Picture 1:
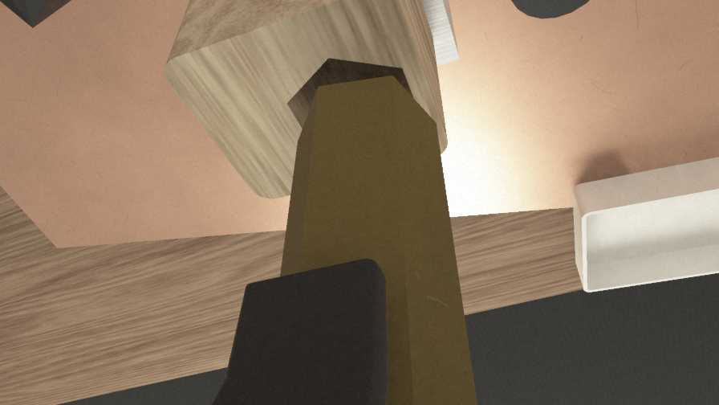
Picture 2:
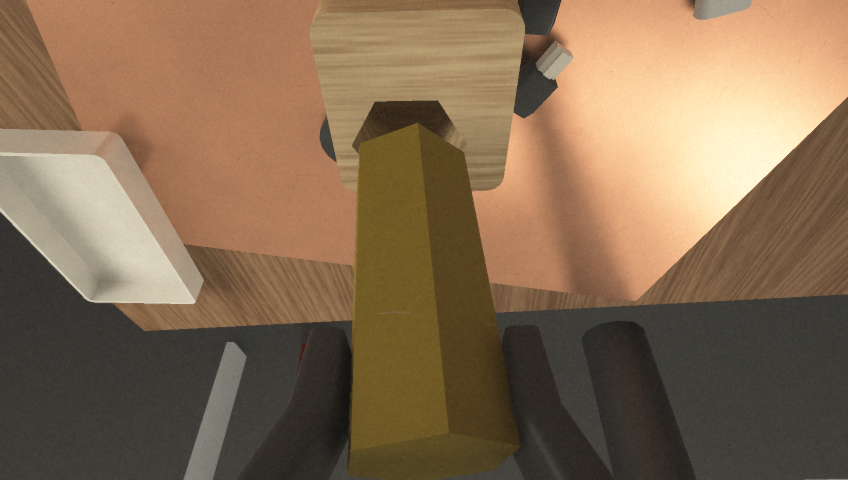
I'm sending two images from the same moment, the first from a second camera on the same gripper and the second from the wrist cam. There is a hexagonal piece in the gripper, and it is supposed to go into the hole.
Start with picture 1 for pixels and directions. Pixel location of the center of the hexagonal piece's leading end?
[365, 132]

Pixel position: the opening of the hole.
[355, 112]

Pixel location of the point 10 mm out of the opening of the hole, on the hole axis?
[355, 136]

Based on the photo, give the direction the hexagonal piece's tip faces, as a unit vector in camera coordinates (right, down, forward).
[0.01, -0.71, 0.70]

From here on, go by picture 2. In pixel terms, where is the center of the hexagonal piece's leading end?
[408, 170]

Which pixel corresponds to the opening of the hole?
[408, 144]

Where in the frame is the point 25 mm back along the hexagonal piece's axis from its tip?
[413, 227]

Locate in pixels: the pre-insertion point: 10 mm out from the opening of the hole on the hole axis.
[408, 163]

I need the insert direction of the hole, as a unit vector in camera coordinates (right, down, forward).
[0.00, -0.76, 0.65]

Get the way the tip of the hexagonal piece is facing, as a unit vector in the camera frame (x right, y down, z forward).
[-0.07, -0.77, 0.63]

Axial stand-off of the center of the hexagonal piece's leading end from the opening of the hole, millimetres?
9.8 mm

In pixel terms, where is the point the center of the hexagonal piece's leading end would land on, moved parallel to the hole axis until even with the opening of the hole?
[409, 152]

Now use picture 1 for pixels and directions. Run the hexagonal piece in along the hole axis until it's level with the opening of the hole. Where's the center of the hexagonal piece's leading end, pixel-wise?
[365, 109]

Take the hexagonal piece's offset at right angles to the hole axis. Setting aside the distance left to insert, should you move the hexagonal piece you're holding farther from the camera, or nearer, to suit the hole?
Farther

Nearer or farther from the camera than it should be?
nearer

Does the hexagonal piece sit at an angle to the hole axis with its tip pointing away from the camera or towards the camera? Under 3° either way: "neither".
away

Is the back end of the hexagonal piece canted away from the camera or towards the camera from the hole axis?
towards

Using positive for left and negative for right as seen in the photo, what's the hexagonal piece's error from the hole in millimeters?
-2.9 mm

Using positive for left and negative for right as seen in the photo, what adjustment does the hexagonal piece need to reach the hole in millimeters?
+2.9 mm

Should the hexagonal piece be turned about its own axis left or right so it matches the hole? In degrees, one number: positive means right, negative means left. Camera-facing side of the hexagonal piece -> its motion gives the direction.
19

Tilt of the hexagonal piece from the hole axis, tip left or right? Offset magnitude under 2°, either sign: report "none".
none

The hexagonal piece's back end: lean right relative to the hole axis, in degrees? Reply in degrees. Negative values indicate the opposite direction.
0

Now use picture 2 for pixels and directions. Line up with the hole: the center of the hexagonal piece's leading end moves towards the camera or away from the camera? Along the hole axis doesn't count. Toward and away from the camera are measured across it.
towards
